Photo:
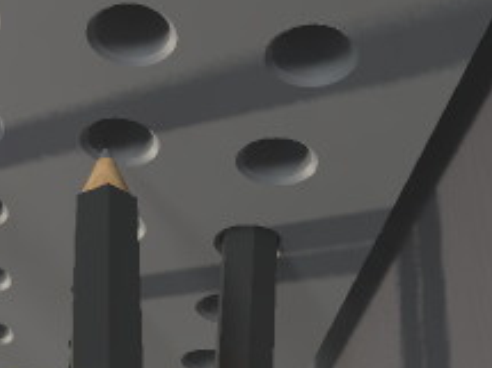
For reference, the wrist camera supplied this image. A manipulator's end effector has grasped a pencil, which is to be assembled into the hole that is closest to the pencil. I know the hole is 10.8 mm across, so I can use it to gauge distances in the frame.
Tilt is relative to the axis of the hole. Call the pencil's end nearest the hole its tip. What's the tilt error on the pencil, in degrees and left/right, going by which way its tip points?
5.2° left

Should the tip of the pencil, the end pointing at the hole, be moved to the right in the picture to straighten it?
Yes

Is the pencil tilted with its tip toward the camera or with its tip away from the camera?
It's tilted 15.1° with its tip away from the camera.

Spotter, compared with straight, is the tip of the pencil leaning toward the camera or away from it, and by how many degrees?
Away from the camera, 15.1°

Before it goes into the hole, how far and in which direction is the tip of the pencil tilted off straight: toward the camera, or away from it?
15.1° away from the camera

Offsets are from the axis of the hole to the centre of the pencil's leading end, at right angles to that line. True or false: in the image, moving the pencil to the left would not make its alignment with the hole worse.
False

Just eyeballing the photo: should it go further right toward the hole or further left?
It should go further right.
